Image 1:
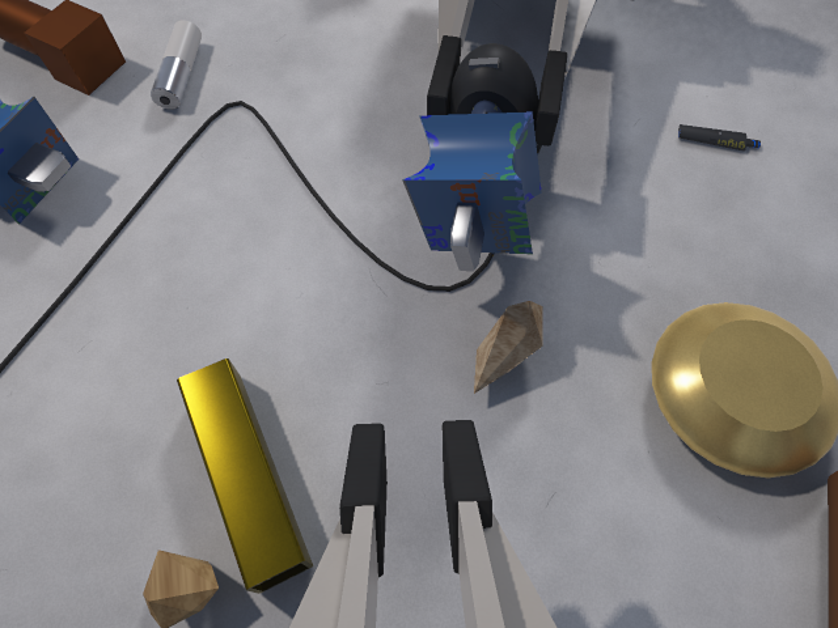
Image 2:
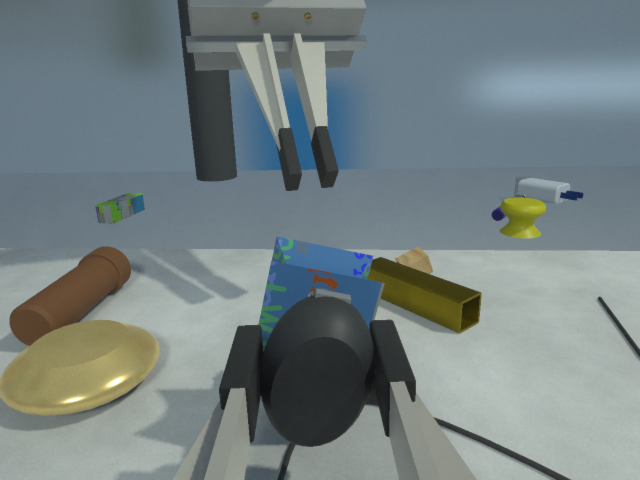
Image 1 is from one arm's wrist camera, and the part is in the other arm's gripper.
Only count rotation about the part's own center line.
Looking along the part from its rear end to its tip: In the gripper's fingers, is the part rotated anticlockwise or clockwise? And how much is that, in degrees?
clockwise, 14°
